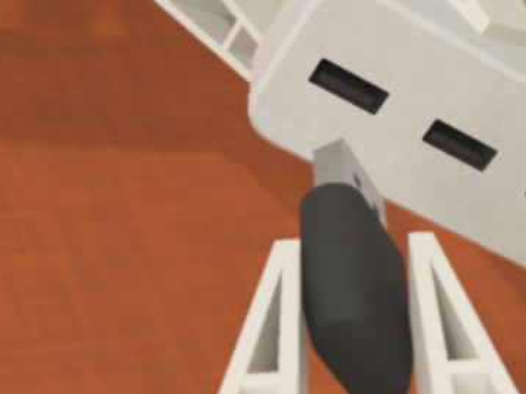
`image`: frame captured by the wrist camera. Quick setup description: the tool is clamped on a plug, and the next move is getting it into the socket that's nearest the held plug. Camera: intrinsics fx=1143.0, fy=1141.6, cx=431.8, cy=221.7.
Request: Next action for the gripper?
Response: Swing the plug's tail end 6° towards the camera, pivoting on its tip. Roll it 32° counterclockwise, as seen from its tail end. Move the plug 0.1 cm right and 0.3 cm away from the camera. Then push it straight in.

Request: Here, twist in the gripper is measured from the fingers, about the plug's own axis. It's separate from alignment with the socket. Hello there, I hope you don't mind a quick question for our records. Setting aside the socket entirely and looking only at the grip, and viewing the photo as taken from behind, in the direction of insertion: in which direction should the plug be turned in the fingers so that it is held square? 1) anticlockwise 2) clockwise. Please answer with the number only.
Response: 2

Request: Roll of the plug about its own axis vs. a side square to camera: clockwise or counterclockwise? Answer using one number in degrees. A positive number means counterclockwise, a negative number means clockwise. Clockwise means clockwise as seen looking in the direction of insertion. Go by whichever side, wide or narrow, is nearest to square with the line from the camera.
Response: 24

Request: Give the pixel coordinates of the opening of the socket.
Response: (349, 87)

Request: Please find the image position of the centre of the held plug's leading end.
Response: (349, 175)

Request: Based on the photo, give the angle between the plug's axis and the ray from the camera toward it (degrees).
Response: 37

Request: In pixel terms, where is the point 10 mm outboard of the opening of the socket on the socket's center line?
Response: (351, 118)

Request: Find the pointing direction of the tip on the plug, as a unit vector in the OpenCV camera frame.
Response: [-0.10, -0.64, 0.77]

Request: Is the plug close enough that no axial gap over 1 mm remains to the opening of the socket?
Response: No

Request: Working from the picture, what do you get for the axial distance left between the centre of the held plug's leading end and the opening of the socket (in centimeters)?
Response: 3.0

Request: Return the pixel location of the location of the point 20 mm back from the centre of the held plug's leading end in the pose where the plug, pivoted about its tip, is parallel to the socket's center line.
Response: (354, 265)

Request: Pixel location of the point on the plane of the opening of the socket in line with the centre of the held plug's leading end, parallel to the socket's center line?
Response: (342, 71)
